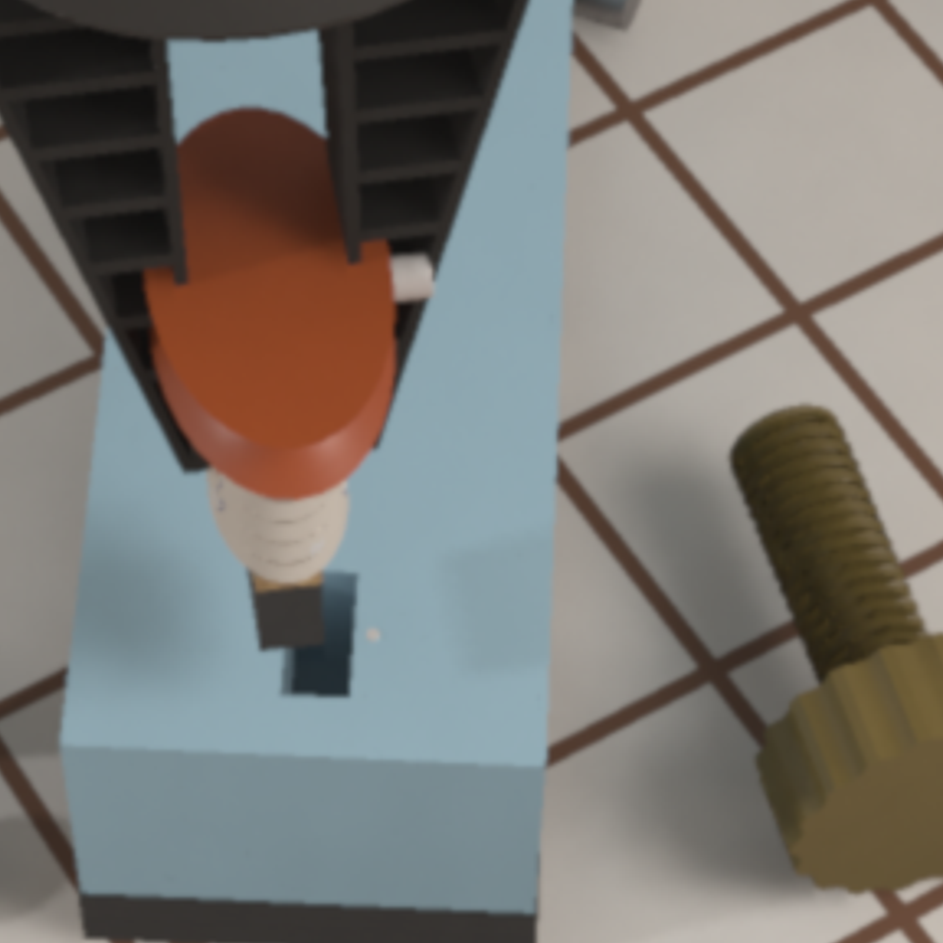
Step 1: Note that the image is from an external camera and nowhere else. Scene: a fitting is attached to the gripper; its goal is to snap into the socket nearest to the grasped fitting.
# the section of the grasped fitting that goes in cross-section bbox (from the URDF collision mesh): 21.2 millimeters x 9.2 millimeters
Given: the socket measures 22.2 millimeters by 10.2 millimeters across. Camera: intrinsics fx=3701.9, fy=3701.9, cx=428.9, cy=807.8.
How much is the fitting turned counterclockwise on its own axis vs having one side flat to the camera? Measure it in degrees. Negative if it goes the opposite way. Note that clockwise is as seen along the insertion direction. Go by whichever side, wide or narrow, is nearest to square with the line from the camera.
6

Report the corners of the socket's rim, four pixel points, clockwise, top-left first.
[290, 569], [358, 572], [349, 698], [280, 695]

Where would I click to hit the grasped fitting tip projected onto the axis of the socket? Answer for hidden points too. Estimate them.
[317, 563]

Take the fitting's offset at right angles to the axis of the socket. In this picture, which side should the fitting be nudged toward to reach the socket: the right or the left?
It should be nudged toward the right.

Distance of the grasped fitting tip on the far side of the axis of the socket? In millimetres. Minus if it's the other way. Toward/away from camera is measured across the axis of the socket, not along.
-4

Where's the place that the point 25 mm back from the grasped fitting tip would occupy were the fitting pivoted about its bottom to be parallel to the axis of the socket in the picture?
[277, 488]

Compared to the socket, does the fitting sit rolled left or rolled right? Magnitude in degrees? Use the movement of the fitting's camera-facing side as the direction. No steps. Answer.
12° right

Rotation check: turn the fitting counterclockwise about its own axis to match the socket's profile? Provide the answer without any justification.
No

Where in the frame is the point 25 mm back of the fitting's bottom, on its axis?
[277, 488]

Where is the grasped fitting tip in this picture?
[281, 589]

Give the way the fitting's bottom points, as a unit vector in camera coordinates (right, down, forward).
[-0.01, 0.51, 0.86]

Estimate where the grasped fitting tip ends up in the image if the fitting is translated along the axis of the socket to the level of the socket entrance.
[284, 658]

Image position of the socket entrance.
[319, 633]

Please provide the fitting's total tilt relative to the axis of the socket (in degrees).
0
